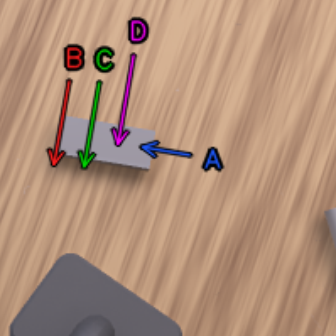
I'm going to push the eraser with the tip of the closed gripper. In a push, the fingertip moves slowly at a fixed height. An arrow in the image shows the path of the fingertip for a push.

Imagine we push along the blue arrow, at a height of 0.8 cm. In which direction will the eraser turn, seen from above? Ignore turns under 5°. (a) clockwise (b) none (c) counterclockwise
b
